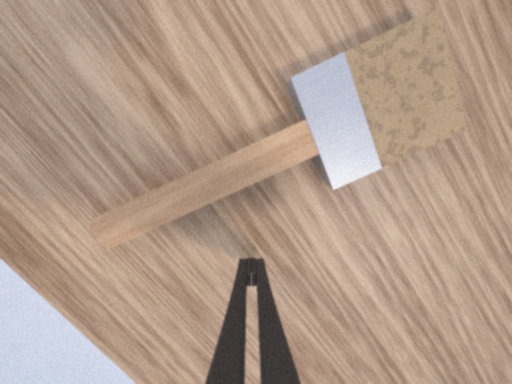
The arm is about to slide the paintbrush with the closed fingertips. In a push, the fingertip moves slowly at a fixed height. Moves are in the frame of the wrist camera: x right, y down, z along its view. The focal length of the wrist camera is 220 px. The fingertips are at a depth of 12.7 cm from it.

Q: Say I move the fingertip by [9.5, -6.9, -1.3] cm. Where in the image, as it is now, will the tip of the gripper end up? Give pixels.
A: [434, 139]

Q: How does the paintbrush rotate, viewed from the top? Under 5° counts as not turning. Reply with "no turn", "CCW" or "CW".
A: no turn
